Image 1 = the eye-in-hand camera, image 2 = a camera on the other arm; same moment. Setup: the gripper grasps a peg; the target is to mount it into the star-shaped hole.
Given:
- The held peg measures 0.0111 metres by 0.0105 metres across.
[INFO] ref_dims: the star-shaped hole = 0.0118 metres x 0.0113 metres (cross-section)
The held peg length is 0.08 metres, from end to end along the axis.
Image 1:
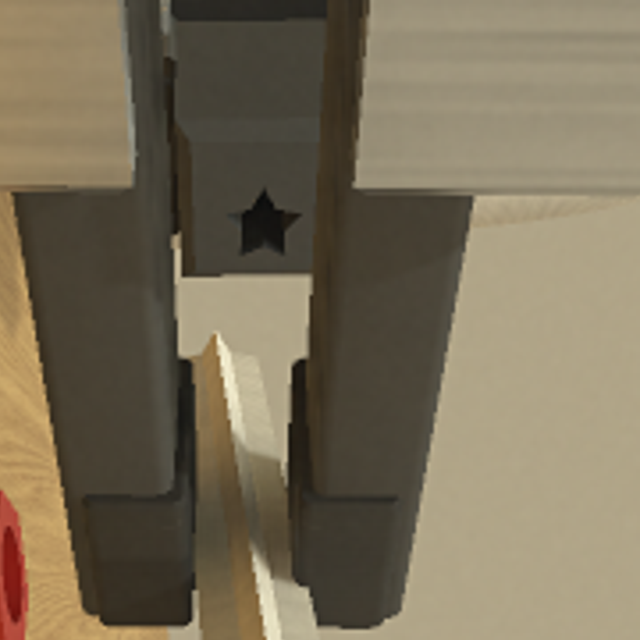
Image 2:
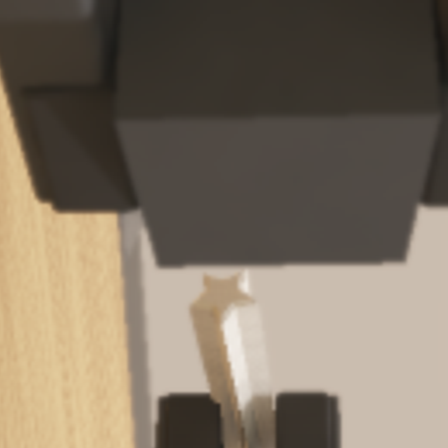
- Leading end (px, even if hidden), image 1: (216, 369)
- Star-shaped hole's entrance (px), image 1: (263, 226)
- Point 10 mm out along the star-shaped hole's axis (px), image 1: (265, 263)
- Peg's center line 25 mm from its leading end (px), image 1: (230, 459)
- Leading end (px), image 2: (223, 292)
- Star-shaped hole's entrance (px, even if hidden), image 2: (267, 163)
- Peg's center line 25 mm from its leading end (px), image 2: (239, 375)
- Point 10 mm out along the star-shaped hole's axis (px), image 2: (269, 202)
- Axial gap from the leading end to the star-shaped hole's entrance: 37 mm
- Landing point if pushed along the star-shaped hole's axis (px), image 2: (204, 174)
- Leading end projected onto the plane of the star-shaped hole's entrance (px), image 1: (212, 218)
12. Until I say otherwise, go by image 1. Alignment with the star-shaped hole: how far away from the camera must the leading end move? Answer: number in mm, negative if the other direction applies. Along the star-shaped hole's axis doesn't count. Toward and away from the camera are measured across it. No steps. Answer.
+2
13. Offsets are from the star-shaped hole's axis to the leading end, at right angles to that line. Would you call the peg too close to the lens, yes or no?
Yes
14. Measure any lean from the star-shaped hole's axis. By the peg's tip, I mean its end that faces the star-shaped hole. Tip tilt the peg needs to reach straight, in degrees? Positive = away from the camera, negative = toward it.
-12°
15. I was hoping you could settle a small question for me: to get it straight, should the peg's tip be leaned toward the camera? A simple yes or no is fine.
Yes
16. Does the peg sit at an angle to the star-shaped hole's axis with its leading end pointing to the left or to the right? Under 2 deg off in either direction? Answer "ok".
Left
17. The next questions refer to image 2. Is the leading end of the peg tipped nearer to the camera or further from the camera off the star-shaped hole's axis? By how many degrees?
13 deg further
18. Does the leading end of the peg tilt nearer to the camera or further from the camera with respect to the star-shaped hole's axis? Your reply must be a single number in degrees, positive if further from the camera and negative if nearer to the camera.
+13
